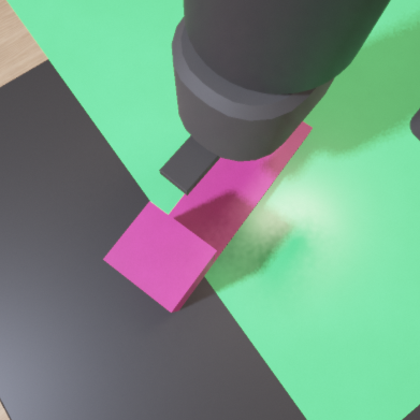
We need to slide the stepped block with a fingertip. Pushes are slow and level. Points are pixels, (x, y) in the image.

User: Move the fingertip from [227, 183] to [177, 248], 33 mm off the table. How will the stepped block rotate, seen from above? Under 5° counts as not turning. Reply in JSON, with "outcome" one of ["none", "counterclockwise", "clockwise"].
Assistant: {"outcome": "none"}
